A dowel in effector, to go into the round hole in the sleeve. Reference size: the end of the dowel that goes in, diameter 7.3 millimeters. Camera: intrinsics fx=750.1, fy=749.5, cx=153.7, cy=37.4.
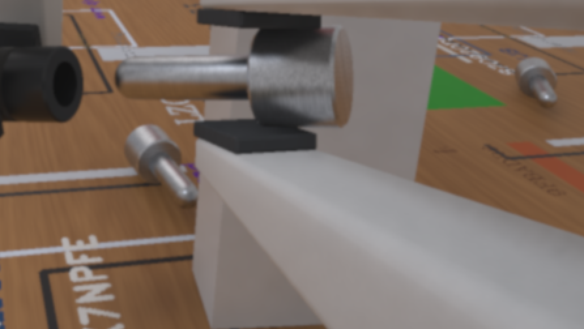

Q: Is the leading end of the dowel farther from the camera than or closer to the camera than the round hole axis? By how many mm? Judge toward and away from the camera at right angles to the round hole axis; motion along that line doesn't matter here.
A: 2.4 mm farther

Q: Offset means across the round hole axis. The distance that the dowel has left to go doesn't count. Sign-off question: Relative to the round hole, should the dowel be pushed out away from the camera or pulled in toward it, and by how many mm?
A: In toward the camera, 2.4 mm

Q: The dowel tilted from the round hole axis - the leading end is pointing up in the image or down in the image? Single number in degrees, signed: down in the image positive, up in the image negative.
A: 0.0

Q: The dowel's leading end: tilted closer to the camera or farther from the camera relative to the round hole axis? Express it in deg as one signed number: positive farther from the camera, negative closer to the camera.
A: 0.4

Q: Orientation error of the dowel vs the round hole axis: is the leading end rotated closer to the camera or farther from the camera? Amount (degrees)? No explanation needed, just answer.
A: 0.4 degrees farther

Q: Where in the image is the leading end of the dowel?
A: x=116, y=78

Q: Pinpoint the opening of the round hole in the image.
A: x=65, y=84

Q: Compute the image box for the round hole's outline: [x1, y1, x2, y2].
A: [52, 61, 76, 106]

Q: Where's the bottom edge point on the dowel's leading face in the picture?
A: x=116, y=88

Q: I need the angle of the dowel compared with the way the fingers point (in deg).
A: 43.9

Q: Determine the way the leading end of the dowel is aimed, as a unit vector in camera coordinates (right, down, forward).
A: [-0.90, 0.03, 0.43]

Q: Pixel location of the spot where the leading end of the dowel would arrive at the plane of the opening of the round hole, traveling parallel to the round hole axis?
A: x=72, y=78
